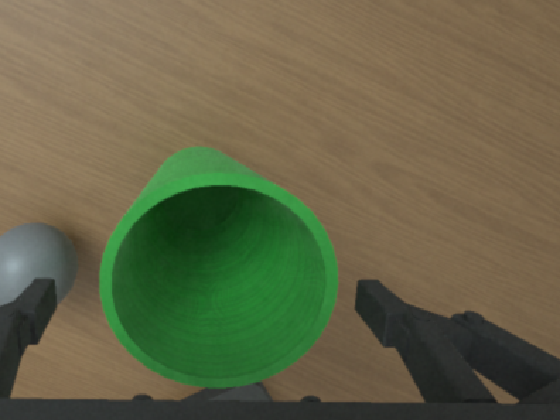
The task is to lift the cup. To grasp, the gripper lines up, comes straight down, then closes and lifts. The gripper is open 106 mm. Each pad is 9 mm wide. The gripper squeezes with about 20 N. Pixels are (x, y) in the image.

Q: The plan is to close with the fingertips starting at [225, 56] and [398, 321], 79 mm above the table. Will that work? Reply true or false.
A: false
